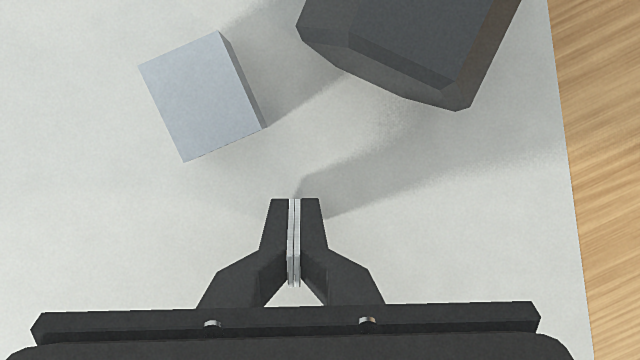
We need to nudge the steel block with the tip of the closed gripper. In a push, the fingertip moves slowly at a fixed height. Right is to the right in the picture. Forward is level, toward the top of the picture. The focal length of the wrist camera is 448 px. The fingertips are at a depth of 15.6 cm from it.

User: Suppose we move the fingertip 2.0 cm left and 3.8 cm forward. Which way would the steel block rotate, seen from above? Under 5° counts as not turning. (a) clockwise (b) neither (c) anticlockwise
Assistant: c

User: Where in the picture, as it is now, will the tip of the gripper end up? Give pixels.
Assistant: [234, 102]

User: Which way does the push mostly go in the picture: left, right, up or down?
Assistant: up

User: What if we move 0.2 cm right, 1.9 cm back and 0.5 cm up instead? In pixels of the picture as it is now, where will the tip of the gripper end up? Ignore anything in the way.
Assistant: [301, 269]

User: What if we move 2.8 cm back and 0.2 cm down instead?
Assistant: [295, 288]
